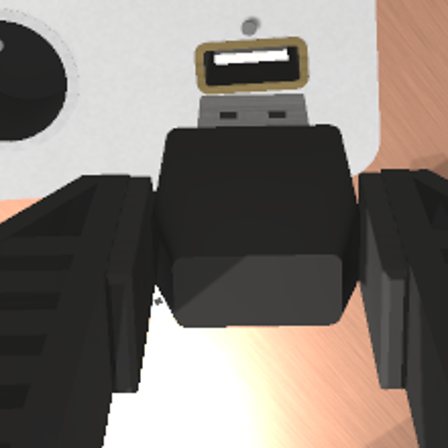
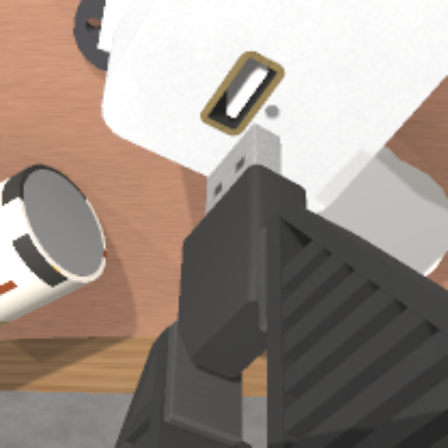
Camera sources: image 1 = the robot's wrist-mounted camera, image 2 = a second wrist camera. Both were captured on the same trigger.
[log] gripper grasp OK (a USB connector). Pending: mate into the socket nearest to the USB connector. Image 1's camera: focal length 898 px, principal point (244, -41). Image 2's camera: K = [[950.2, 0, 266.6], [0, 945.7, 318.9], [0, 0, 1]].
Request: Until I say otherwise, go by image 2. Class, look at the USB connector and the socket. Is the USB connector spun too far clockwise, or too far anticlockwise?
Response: clockwise
